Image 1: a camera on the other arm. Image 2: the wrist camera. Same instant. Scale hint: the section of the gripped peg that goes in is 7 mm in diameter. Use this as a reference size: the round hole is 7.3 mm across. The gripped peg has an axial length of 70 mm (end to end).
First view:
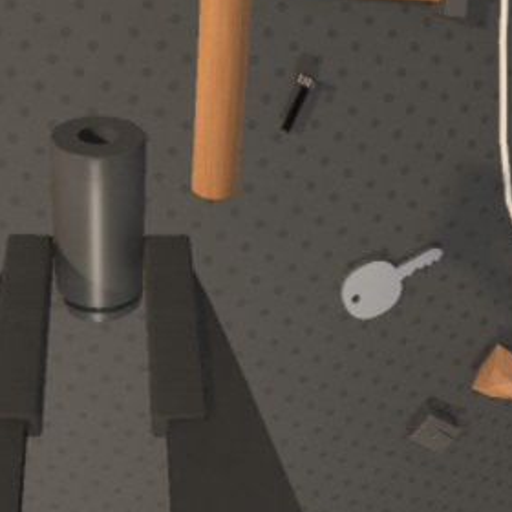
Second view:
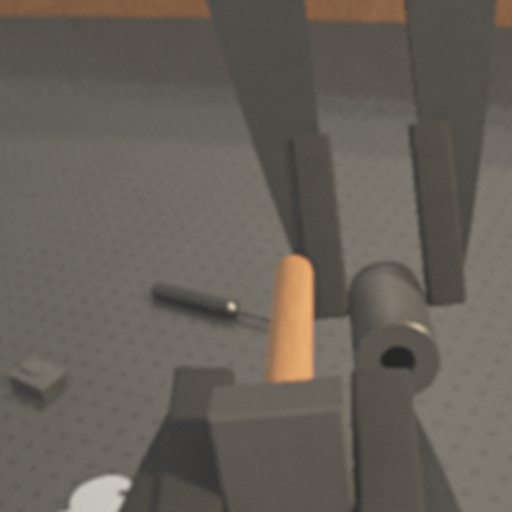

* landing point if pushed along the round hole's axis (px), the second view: (293, 269)
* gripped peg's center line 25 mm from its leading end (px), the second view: (290, 325)
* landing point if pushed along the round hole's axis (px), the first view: (213, 197)
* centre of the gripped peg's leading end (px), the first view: (214, 189)
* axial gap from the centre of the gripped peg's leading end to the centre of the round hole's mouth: 1.5 mm
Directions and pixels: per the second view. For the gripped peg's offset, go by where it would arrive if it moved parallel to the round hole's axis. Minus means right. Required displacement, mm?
-18.6 mm
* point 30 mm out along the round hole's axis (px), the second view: (411, 437)
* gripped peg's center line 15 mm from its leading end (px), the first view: (220, 98)
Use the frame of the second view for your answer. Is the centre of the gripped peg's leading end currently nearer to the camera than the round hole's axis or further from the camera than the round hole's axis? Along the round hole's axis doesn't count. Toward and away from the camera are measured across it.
nearer
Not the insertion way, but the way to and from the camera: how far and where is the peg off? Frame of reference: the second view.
21.6 mm too close to the camera
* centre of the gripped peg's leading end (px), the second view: (293, 272)
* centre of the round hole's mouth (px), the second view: (397, 362)
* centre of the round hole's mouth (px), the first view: (97, 135)
